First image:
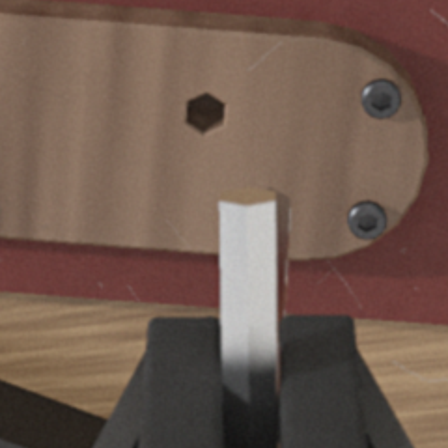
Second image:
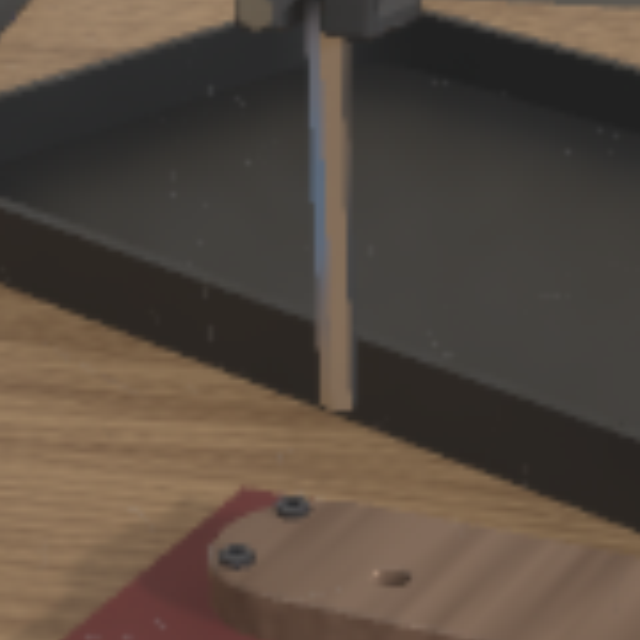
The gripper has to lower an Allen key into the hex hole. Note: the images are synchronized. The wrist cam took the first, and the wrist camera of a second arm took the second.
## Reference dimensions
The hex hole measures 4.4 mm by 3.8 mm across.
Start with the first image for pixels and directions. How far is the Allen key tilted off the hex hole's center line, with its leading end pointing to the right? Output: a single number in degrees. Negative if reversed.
3
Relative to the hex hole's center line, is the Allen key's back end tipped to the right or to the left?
left
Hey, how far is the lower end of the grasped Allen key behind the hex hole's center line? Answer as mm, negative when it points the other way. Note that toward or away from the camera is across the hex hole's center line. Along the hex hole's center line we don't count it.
2.1
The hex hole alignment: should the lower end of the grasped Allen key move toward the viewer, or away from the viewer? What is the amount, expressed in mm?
toward, 2.1 mm
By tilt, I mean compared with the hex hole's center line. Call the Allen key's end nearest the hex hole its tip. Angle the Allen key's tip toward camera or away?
toward
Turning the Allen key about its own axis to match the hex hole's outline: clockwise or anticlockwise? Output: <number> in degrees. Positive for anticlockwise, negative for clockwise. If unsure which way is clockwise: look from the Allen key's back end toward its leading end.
-6
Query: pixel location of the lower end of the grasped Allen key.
[271, 207]
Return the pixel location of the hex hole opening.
[205, 114]
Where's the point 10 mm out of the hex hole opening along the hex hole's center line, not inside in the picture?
[204, 151]
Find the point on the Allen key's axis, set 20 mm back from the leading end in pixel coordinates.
[264, 286]
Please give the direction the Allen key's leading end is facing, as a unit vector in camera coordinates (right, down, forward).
[0.06, -0.26, 0.96]
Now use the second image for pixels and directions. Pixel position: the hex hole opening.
[392, 577]
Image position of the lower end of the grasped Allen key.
[339, 404]
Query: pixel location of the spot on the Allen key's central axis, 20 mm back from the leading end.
[333, 231]
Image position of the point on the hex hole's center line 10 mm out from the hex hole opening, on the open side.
[389, 493]
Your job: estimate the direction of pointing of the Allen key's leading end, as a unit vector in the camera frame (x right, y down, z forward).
[-0.01, 0.80, 0.60]
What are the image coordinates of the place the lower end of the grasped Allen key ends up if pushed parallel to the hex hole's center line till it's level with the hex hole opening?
[345, 560]
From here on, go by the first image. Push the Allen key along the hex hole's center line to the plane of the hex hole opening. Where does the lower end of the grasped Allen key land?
[268, 133]
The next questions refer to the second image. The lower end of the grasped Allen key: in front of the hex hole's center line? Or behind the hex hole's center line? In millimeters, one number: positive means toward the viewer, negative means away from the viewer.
-4.4
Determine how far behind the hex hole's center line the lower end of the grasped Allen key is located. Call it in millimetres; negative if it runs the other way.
4.4
